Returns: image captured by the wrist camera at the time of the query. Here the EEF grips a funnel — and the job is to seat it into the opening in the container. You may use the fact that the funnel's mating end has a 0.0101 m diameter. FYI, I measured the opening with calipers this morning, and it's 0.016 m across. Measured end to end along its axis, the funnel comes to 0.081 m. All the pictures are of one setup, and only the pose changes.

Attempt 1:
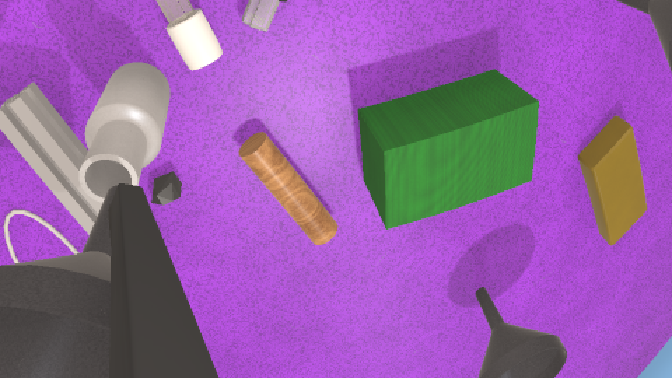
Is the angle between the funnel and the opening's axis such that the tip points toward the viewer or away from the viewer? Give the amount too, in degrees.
Away, 2 degrees

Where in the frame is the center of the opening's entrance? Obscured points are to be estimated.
(108, 179)

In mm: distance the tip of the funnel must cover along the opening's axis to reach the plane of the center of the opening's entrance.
8.4 mm

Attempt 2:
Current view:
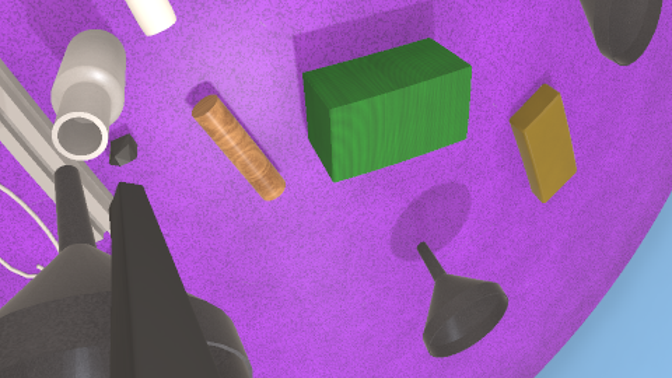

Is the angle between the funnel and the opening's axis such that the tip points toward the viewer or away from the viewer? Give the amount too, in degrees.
Toward, 1 degree

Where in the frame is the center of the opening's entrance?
(79, 136)

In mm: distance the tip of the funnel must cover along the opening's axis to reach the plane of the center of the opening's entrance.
24.5 mm

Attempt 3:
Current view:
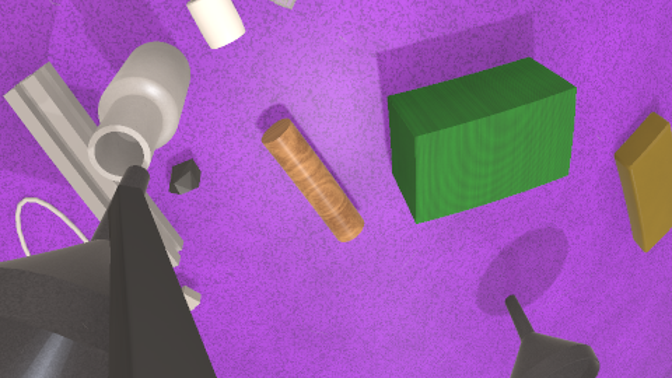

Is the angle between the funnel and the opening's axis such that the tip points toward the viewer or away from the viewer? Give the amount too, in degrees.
Toward, 5 degrees

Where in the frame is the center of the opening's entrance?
(118, 154)

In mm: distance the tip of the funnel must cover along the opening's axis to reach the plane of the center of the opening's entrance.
3.0 mm
